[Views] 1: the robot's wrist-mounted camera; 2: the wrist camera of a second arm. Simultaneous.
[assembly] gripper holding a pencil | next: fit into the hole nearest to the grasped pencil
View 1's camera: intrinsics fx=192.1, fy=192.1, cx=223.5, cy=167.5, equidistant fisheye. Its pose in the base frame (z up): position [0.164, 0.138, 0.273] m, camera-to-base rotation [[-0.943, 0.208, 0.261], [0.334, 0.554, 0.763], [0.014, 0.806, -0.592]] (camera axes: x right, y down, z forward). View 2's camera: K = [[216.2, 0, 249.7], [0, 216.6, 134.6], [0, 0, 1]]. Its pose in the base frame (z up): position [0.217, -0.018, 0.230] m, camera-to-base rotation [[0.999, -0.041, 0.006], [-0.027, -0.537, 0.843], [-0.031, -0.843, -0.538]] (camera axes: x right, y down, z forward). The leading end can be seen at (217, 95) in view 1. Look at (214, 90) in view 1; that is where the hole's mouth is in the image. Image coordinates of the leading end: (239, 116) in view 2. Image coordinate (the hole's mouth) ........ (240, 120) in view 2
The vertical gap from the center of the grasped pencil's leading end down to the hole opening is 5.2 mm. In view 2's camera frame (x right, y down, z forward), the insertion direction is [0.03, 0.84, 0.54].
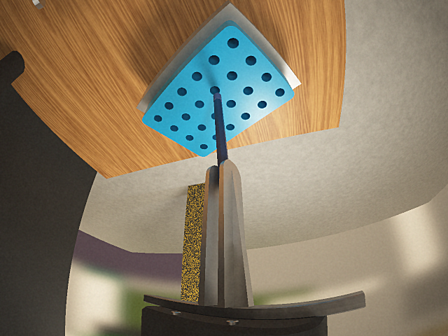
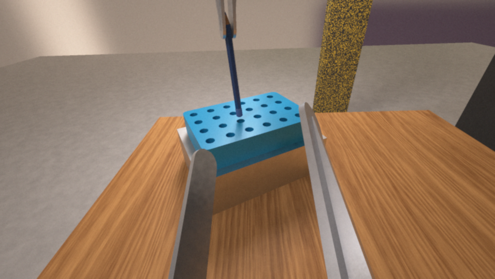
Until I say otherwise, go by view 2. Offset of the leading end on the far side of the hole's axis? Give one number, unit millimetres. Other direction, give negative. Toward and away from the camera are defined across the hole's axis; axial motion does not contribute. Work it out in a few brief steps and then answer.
View 2: leading end at (239, 116), hole at (240, 120)
View 1: leading end at (217, 95), hole at (214, 90)
Let g be the gap along the axis, d the offset away from view 2's camera, and s the offset to the right in view 2
s ≈ -1.1 mm
In view 2 it looks 6.6 mm out along the axis: 0.88 g + 0.48 d = 6.6
In view 1 it looks 5.6 mm out along the axis: 0.51 g + 0.77 d + 0.37 s = 5.6
Solving: g = 5.1 mm, d = 4.4 mm
Final answer: 4.4
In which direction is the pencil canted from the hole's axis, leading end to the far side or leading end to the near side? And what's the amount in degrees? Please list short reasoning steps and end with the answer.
If it were straight, the pencil would be seen about 63° from end-on
It's seen about 62° from end-on
Its tail end leans 63 - 62 = 1° to the near side, so its leading end points to the far side
Final answer: far side, 1°
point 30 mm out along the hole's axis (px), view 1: (214, 106)
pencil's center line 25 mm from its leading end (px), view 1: (218, 108)
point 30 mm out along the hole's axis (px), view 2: (239, 99)
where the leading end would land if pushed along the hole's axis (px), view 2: (239, 119)
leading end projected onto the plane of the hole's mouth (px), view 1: (217, 93)
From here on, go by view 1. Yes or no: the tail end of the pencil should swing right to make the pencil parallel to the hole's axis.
no
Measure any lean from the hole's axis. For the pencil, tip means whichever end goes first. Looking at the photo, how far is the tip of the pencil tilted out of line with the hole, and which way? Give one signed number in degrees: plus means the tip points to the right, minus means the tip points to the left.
-3°
